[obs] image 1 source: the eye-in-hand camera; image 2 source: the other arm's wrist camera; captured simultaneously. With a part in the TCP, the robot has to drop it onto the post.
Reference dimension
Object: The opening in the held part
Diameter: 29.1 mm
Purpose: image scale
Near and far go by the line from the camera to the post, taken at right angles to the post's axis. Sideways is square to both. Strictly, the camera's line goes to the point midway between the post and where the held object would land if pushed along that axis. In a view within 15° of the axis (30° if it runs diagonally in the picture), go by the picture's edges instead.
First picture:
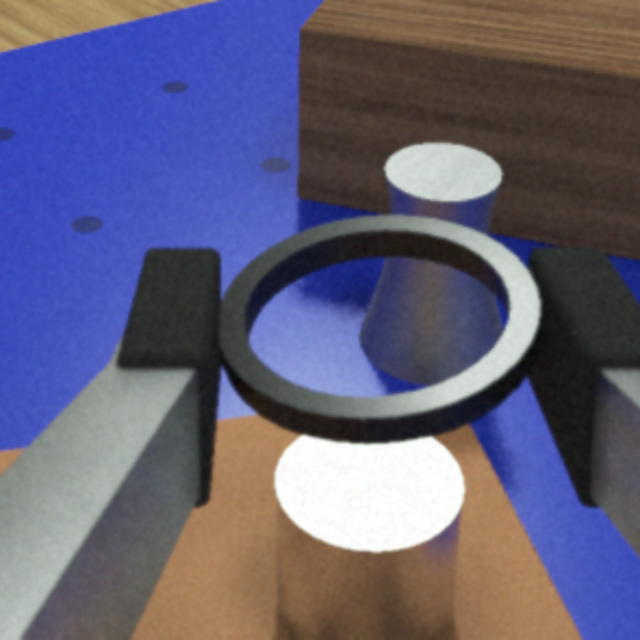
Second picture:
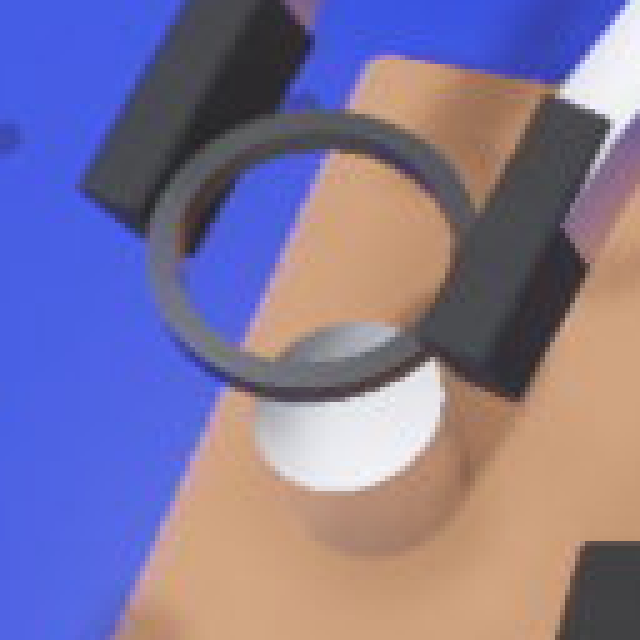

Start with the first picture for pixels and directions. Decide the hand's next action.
Tilt the part's upper end 6.5 degrees to the right and 2.8 degrees away from the viewer, pivoting on its leading end. Move the part 4.6 mm away from the viewer. Then guide it straight on.
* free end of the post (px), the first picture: (369, 480)
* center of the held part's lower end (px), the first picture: (378, 335)
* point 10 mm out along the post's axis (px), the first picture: (371, 416)
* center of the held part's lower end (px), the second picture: (318, 262)
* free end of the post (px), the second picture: (346, 403)
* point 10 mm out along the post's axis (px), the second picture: (327, 363)
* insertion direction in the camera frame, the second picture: [0.04, 0.49, 0.87]
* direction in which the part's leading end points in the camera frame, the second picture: [-0.08, 0.48, 0.88]
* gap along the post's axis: 25.4 mm
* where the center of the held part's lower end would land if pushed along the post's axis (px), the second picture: (367, 373)
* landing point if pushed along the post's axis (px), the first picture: (371, 507)

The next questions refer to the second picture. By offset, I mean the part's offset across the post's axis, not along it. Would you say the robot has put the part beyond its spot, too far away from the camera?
Yes

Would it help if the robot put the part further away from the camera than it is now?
No
